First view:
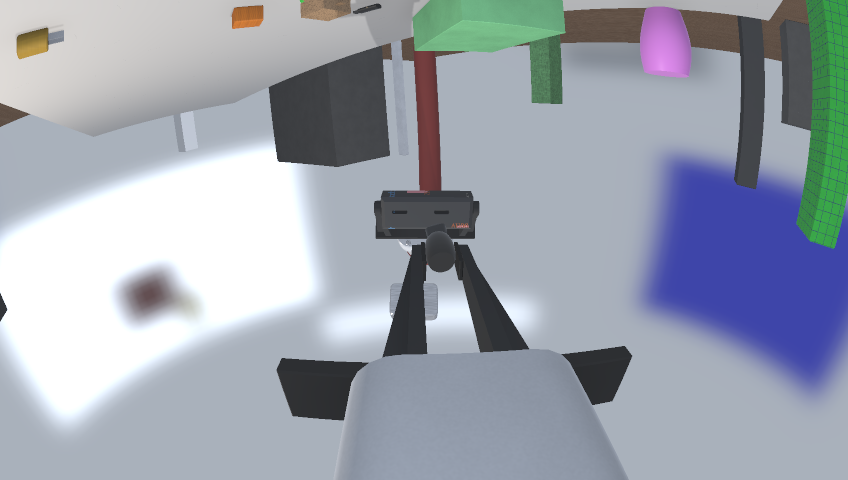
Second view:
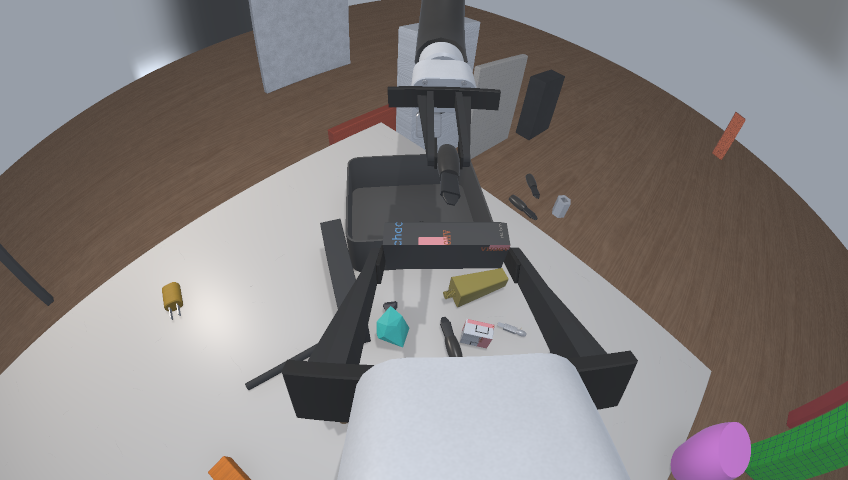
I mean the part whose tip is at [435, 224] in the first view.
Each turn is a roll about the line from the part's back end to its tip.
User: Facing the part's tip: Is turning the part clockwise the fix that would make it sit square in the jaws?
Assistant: no

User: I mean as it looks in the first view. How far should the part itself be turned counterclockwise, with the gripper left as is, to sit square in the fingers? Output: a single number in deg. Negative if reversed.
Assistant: -16
